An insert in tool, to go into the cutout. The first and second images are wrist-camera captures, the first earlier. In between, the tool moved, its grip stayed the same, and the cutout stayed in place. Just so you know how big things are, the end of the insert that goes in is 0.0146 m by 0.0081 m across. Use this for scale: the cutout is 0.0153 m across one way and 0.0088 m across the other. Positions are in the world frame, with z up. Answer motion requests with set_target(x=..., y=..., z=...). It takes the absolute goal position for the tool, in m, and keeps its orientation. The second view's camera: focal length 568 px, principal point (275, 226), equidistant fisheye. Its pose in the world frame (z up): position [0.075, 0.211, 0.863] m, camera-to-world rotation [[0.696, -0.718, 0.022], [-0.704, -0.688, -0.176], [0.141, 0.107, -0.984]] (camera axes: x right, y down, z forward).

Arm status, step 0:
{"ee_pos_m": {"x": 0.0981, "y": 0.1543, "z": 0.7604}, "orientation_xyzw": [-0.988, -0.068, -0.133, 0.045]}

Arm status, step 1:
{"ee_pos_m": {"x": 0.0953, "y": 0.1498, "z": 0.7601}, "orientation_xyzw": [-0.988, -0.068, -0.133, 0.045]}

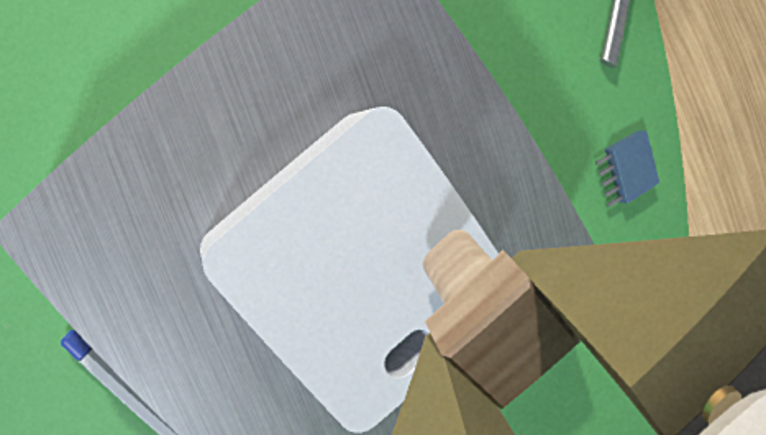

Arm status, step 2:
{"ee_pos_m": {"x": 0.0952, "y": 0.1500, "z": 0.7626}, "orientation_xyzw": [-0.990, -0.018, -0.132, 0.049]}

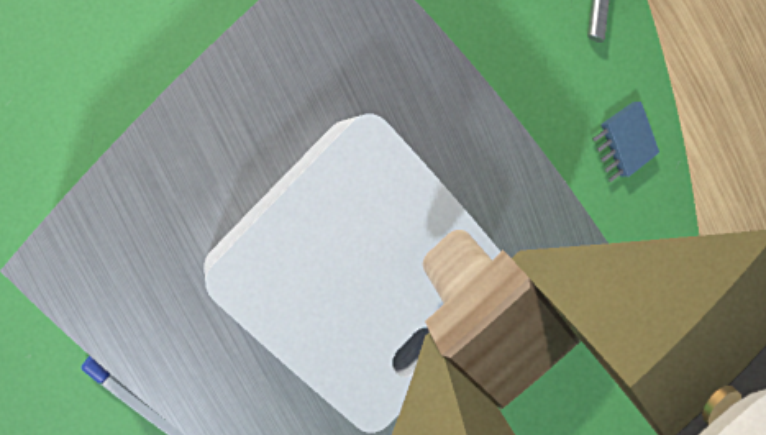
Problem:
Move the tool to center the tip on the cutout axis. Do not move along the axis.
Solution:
set_target(x=0.0730, y=0.1324, z=0.7626)

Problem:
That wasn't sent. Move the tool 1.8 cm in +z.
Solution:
set_target(x=0.0952, y=0.1500, z=0.7806)
